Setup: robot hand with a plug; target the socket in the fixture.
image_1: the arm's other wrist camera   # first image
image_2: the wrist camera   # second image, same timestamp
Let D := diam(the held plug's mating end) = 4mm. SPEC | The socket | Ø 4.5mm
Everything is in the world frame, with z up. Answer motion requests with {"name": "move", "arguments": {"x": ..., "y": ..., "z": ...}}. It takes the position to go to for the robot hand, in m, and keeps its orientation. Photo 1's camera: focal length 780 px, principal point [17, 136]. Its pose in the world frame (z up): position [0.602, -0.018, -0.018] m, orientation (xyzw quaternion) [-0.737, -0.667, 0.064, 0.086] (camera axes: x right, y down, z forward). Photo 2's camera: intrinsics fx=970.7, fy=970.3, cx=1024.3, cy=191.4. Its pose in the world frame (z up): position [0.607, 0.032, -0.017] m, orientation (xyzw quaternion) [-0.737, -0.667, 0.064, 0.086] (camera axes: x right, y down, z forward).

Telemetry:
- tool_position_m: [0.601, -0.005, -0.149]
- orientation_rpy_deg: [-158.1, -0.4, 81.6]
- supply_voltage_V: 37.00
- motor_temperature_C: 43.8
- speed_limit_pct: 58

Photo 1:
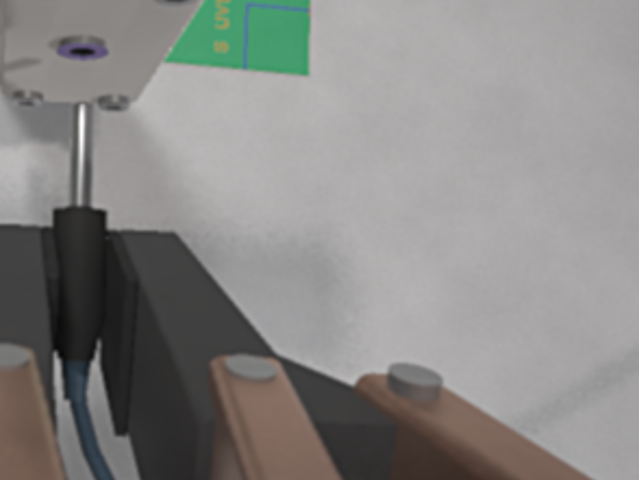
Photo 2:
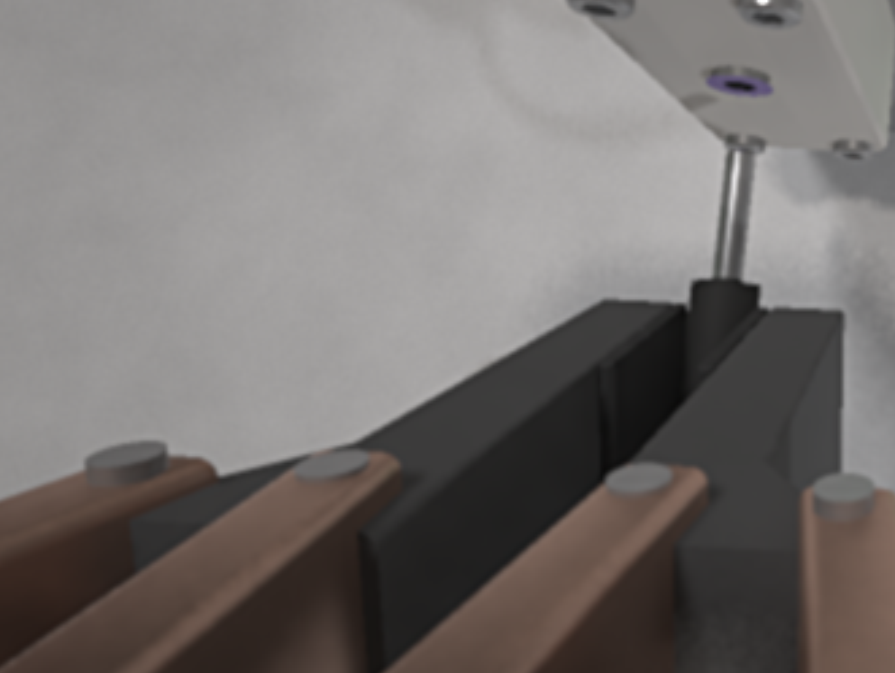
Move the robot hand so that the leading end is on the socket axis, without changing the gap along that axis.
{"name": "move", "arguments": {"x": 0.601, "y": -0.006, "z": -0.147}}

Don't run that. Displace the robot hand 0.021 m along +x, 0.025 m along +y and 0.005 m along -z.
{"name": "move", "arguments": {"x": 0.622, "y": 0.020, "z": -0.154}}
